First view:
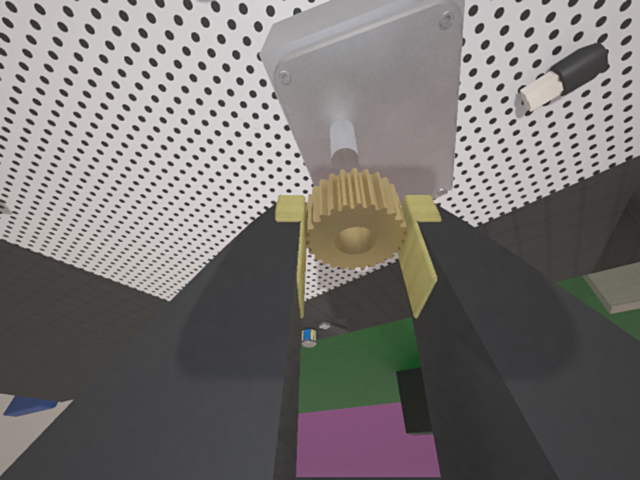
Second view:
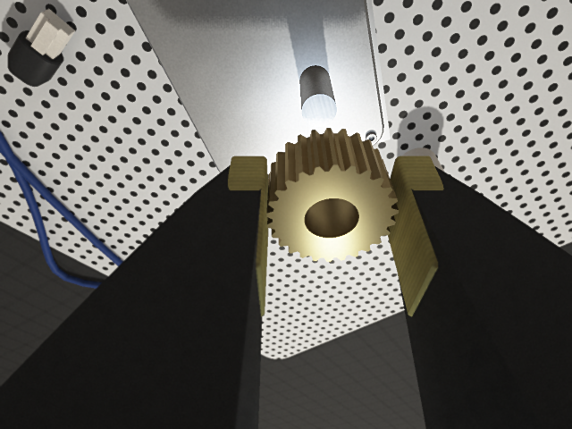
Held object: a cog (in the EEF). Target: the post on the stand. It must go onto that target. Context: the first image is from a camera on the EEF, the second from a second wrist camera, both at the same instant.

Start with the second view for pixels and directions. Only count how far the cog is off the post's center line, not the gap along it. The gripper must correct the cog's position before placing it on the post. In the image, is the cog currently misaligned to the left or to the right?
To the left

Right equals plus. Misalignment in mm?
-0.7 mm

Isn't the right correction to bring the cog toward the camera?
Yes

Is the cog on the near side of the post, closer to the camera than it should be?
No
